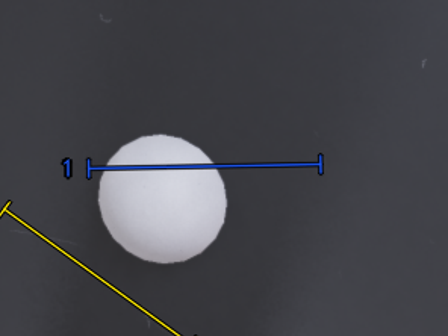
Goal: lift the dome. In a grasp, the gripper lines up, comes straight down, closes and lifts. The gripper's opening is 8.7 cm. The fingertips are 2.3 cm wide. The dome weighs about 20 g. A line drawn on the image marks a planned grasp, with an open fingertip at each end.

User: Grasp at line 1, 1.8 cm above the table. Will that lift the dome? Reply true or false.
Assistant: false
